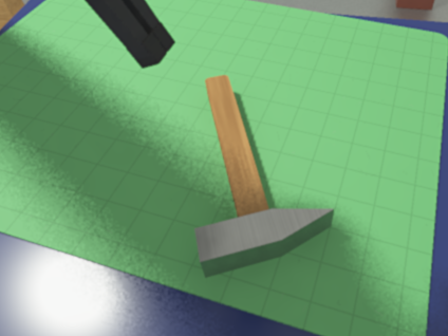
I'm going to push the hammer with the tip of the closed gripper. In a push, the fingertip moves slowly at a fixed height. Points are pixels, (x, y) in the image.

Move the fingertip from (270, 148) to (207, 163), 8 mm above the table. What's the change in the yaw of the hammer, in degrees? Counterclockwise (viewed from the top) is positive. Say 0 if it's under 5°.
34
